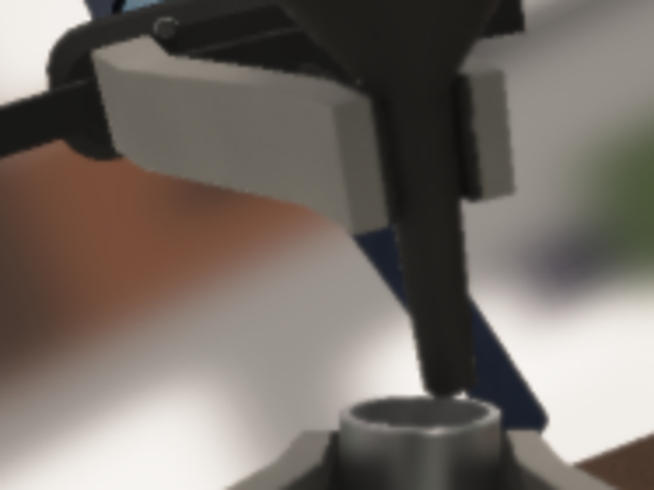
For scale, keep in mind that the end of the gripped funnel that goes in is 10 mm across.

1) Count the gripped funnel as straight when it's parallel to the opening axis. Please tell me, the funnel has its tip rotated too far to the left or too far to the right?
Too far to the right.
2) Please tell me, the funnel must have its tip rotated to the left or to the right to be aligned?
To the left.
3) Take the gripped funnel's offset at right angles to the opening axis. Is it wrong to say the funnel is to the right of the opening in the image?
No
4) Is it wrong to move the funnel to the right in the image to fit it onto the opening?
Yes
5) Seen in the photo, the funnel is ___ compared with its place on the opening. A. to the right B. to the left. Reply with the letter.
A
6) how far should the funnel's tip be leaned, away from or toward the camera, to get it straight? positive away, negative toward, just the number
-19.5°
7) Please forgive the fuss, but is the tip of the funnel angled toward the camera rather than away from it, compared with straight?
No
